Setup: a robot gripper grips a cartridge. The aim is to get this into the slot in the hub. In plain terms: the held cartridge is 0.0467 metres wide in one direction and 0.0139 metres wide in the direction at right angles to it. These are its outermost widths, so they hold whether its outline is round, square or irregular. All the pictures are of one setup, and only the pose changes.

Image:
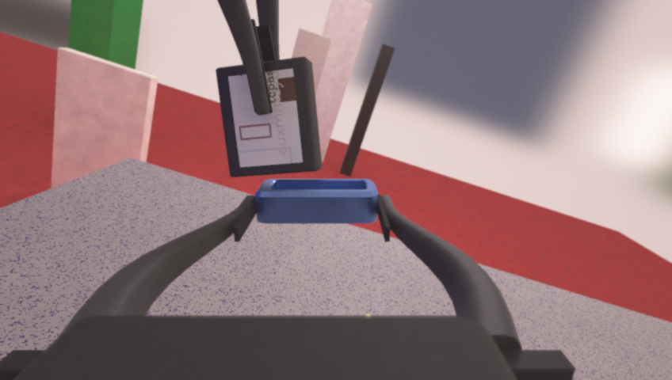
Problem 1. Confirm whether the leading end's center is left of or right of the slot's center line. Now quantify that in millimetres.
21.8 mm left
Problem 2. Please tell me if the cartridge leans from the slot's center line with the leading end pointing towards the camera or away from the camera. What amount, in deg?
10° towards
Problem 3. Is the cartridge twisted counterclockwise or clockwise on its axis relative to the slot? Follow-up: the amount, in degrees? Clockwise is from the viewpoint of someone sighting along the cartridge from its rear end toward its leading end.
8° clockwise
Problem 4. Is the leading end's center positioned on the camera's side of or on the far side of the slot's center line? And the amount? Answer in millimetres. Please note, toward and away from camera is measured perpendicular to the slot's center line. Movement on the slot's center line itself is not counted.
4.8 mm to the far side
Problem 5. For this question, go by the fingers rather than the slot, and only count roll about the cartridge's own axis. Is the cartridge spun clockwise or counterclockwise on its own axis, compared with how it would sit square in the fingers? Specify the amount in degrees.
1° counterclockwise
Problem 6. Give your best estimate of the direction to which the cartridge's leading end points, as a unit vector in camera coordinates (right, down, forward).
[0.09, 0.99, 0.14]
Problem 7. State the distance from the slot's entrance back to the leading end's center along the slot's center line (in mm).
5.5

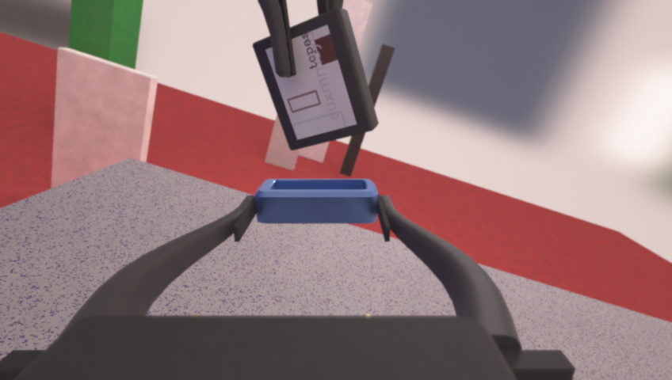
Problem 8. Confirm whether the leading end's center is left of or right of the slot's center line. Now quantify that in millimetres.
7.7 mm right
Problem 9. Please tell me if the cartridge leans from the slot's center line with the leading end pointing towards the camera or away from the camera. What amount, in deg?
1° towards
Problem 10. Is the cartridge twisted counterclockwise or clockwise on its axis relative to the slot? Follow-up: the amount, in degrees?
19° clockwise
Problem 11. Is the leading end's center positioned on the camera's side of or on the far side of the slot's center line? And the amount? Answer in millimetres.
3.5 mm to the far side
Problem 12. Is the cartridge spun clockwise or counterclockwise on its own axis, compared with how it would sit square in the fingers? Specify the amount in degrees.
29° counterclockwise
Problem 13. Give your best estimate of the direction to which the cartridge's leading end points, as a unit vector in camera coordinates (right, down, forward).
[0.30, 0.91, 0.28]
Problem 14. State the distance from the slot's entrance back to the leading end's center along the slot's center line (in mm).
23.5

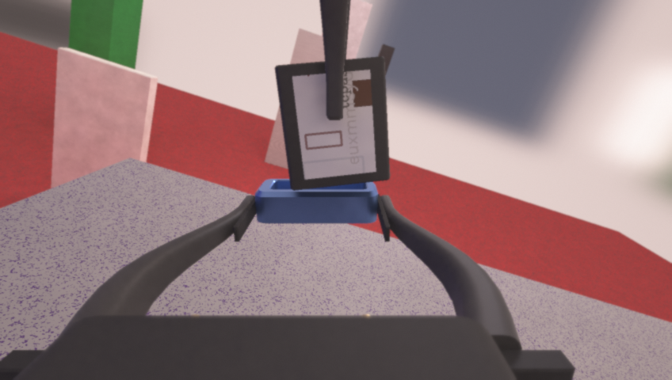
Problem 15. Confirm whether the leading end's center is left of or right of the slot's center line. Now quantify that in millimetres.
10.4 mm right
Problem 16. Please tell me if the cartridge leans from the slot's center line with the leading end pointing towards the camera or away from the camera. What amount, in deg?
1° towards
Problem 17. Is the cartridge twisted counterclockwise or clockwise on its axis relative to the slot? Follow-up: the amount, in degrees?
6° counterclockwise
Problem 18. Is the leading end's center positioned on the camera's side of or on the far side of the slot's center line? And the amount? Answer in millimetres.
13.1 mm to the camera's side
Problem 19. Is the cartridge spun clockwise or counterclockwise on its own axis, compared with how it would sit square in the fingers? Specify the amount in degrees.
8° counterclockwise
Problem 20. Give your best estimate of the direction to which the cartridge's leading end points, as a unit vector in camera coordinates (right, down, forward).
[0.09, 0.96, 0.28]
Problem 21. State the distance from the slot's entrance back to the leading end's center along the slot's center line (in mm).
5.3
